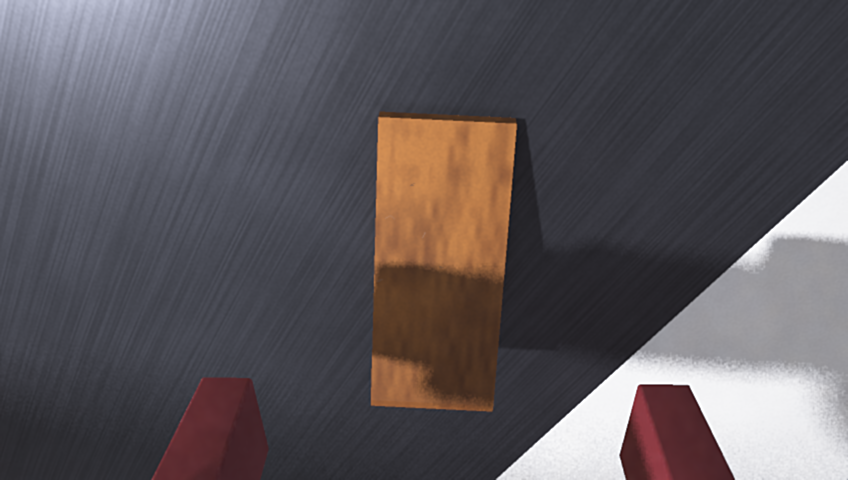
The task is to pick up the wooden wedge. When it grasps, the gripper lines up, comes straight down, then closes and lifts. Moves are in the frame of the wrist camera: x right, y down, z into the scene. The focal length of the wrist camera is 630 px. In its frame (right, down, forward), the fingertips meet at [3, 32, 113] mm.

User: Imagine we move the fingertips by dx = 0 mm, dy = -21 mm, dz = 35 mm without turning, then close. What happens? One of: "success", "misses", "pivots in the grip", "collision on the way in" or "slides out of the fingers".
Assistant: success

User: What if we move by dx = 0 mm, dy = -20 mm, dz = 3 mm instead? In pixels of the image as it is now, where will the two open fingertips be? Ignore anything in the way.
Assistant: [264, 304] and [622, 308]

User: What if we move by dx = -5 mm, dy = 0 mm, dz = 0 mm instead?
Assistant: [231, 416] and [597, 422]

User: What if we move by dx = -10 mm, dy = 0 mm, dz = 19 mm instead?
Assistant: [238, 391] and [552, 395]

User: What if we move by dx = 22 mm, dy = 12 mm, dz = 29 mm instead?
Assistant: [391, 431] and [684, 436]

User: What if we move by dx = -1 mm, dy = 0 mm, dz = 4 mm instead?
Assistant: [263, 409] and [617, 415]

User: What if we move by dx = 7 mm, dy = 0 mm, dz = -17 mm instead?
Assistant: [275, 446] and [707, 454]

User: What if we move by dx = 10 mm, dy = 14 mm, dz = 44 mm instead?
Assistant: [347, 424] and [612, 428]
